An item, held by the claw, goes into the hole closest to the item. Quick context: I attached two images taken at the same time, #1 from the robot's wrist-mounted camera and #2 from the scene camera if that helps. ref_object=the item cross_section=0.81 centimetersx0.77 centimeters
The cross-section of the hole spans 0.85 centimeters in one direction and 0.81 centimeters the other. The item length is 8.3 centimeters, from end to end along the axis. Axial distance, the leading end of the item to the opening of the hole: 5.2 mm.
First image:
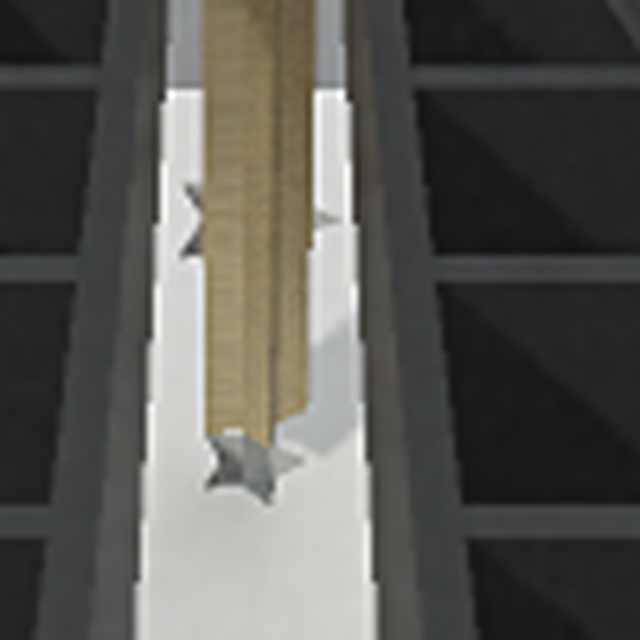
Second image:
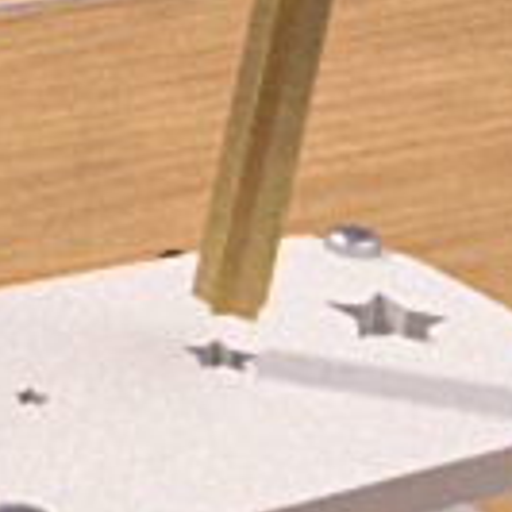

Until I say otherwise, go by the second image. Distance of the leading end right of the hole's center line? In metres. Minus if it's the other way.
0.0000
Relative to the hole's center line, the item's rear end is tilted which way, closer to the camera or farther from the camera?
farther
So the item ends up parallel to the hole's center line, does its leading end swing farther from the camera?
yes
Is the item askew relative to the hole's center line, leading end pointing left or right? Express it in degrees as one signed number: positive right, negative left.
-2
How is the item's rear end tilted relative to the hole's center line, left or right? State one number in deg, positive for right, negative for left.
2
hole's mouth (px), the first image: [251, 460]
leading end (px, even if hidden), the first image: [251, 414]
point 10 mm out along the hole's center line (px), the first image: [251, 371]
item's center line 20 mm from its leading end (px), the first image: [252, 213]
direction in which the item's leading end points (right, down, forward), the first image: [0.00, 0.84, 0.54]
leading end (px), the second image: [229, 308]
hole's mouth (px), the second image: [220, 356]
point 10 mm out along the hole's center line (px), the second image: [236, 265]
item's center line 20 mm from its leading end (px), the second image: [269, 125]
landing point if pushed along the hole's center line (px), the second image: [220, 355]
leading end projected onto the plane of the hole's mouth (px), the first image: [251, 460]
